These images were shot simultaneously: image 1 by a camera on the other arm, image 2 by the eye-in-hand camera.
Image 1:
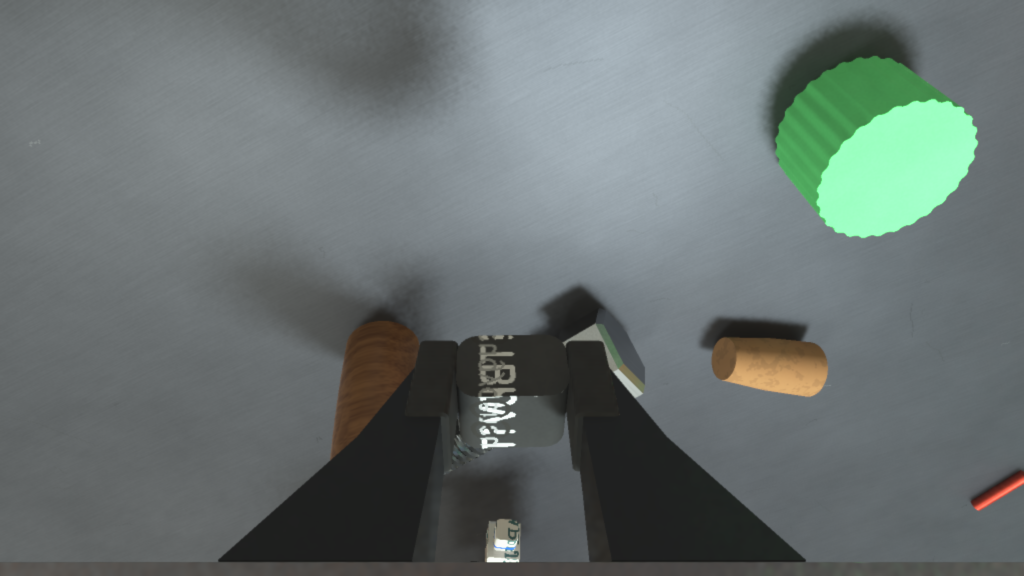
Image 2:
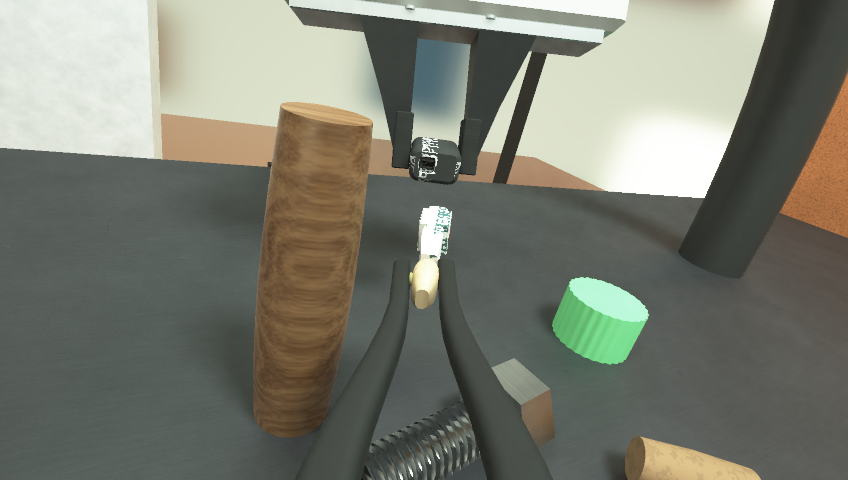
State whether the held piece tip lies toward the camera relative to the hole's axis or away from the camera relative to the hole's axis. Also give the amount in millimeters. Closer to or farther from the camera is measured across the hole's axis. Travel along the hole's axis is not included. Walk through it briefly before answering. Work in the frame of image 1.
Image 1: leading end at [507, 529], hole at [494, 423]
Image 2: leading end at [437, 214], hole at [426, 165]
Let g be the gap along the axis, d the offset away from image 1's camera, and s the offset to the right in image 1
s ≈ 3.0 mm
In image 1 it looks 29.2 mm out along the axis: 0.58 g - 0.81 d + 0.01 s = 29.2
In image 2 it looks 16.4 mm out along the axis: 0.28 g + 0.95 d + 0.17 s = 16.4
Solving: g = 52.2 mm, d = 1.3 mm
So: Away, 1.3 mm
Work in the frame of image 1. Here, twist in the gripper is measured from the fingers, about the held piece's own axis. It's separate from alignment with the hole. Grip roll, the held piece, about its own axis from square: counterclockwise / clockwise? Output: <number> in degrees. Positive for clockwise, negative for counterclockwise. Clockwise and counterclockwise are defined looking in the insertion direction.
5
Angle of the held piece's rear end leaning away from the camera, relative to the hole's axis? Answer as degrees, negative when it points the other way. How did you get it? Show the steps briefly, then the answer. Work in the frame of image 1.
Leading end at [507, 529]
20 mm back along its center line: [499, 556]
If it were straight, that would be at [506, 562]
The difference has a component of 5.3 px away from the camera
At about 3.27 px/mm, that's 5.3 / 3.27 = 1.6 mm
Its rear end leans asin(1.6 / 20) = 5° that way, so its leading end points toward the camera
So: 5
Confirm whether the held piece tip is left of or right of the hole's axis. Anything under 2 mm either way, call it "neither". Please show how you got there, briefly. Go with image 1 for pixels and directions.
Leading end at [507, 529], hole at [494, 423]
Gap along the axis ≈ 52.1 mm
Pushed straight in, it lands at [508, 417]
Its miss has a component of 13.6 px right
Scale that way ≈ 4.46 px/mm
Offset = 13.6 / 4.46 = 3.0 mm
So: Right
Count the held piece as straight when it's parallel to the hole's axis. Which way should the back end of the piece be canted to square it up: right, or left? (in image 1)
It should be canted right.
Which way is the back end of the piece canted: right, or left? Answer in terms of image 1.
It's canted left.
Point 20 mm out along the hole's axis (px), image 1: [495, 472]
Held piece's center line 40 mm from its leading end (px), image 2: [424, 285]
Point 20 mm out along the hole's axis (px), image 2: [427, 179]
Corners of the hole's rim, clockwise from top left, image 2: [420, 156], [435, 158], [433, 173], [418, 171]
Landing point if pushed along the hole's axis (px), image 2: [433, 169]
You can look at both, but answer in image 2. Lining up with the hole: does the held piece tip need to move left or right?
Left
